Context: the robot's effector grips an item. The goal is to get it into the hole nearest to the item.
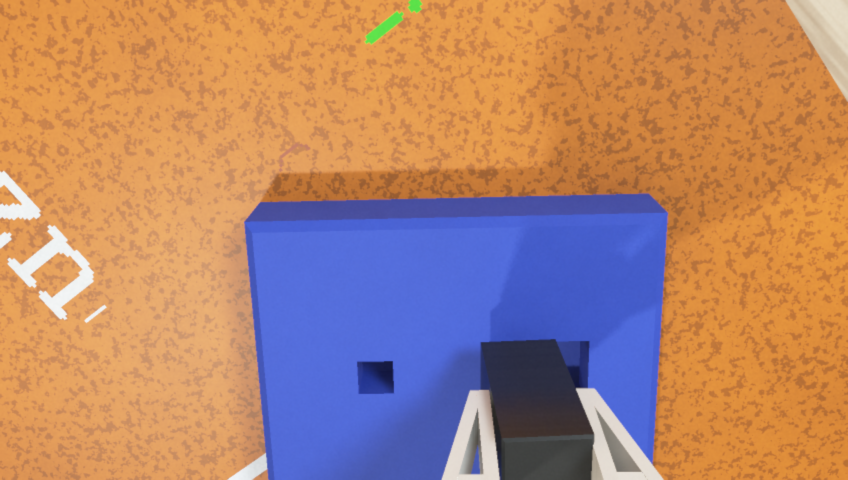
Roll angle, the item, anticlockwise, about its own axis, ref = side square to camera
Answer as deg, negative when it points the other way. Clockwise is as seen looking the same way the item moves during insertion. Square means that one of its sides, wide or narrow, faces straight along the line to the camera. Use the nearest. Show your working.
Across its tip, its midline runs from x=482, y=374 to x=551, y=371
Square to the camera, that would run from x=483, y=382 to x=550, y=363
So it's rolled about 15° clockwise
Answer: -15
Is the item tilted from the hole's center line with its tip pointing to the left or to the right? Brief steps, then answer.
Tip at x=517, y=372
30 mm back along its center line: x=540, y=453
If it were straight, that would be at x=532, y=447
The difference has a component of 6.6 px to the right
At about 5.62 px/mm, that's 6.6 / 5.62 = 1.2 mm
Its back end leans asin(1.2 / 30) = 2° that way, so its tip points to the left
Answer: left
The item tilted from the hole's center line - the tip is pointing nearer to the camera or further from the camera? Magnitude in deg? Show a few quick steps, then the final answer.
If it were straight, the item would be seen about 26° from end-on
It's seen about 30° from end-on
Its back end leans 30 - 26 = 4° further from the camera, so its tip points nearer to the camera
Answer: 4° nearer
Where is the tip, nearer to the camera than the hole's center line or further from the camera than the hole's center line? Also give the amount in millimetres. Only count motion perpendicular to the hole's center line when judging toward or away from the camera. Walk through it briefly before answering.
Tip at x=517, y=372, hole at x=552, y=374
Gap along the axis ≈ 7.3 mm
Pushed straight in, it lands at x=514, y=358
Its miss has a component of 24.7 px nearer to the camera
Scale that way ≈ 4.12 px/mm
Offset = 24.7 / 4.12 = 6.0 mm
Answer: 6.0 mm nearer
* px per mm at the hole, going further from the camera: 4.1
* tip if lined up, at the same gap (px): x=556, y=389
